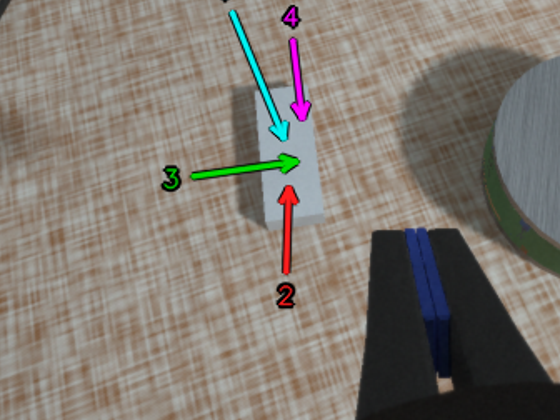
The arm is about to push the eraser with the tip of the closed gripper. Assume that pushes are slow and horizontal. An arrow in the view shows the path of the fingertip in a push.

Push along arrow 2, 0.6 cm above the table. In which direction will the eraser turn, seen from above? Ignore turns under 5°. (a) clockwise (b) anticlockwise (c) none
c
